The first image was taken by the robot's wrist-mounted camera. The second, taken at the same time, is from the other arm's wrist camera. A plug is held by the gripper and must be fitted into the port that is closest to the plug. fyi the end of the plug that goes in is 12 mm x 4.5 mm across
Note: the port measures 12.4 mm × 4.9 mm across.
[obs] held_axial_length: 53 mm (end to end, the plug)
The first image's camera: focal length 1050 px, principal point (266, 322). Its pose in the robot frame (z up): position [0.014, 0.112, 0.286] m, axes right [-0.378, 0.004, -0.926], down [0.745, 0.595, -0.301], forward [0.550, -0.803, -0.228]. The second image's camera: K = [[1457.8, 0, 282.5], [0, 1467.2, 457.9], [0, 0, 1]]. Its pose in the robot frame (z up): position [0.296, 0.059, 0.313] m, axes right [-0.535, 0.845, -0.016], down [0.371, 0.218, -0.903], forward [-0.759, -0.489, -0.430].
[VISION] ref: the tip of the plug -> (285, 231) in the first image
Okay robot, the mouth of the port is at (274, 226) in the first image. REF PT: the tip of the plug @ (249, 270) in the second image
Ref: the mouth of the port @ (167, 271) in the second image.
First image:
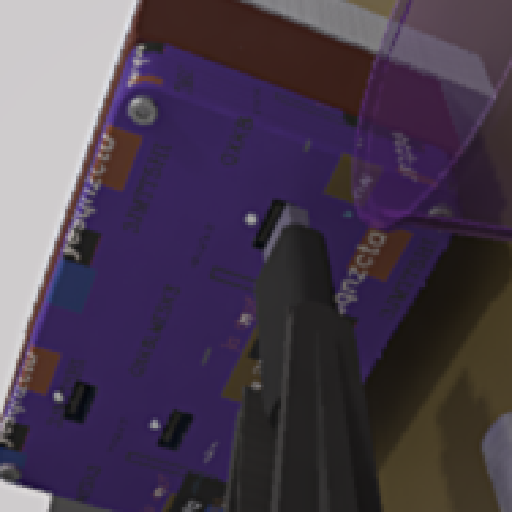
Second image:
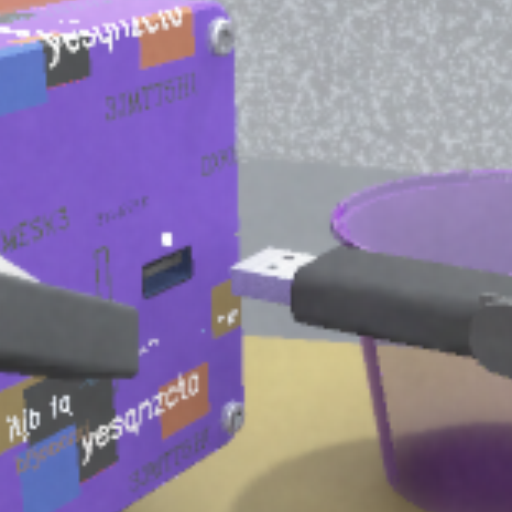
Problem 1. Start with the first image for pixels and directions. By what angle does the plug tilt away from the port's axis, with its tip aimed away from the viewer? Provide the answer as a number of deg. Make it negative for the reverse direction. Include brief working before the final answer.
Tip at (285, 231)
20 mm back along its center line: (291, 284)
If it were straight, that would be at (286, 289)
The difference has a component of 4.6 px toward the viewer
At about 4.47 px/mm, that's 4.6 / 4.47 = 1.0 mm
Its rear end leans asin(1.0 / 20) = 3° that way, so its tip points away from the viewer
So: 3
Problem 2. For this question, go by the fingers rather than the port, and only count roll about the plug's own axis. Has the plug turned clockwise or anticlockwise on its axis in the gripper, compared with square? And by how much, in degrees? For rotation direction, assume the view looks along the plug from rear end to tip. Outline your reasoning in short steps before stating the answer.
Across its tip, its midline runs from (274, 227) to (295, 235)
Square in the fingers, that would run from (274, 228) to (295, 235)
So it's rolled about 1° clockwise
So: clockwise, 1°
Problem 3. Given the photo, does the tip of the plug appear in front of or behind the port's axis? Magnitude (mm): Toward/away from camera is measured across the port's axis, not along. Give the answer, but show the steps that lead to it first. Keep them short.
The first image: tip at (285, 231), port at (274, 226)
The second image: tip at (249, 270), port at (167, 271)
Let g be the gap along the axis, d the offset away from the first image's camera, and s the offset to the right in the first image
s ≈ 2.2 mm
In the first image it looks 1.0 mm out along the axis: 0.53 g + 0.85 d - 0.01 s = 1.0
In the second image it looks 12.5 mm out along the axis: 0.81 g - 0.4 d + 0.42 s = 12.5
Solving: g = 11.4 mm, d = -5.9 mm
So: in front, 5.9 mm
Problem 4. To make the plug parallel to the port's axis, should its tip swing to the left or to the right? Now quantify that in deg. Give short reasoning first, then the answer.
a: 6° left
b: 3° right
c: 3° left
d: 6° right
Tip at (285, 231)
20 mm back along its center line: (291, 284)
If it were straight, that would be at (286, 289)
The difference has a component of 5.2 px to the right
At about 5.49 px/mm, that's 5.2 / 5.49 = 0.9 mm
Its rear end leans asin(0.9 / 20) = 3° that way, so its tip points to the left
So: b
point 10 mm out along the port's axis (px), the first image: (274, 252)
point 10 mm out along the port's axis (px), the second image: (219, 282)
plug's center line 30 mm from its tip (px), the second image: (422, 303)
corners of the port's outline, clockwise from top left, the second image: (142, 267), (190, 246), (191, 275), (144, 297)
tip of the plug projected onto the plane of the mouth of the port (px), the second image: (191, 259)
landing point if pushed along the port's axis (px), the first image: (284, 202)
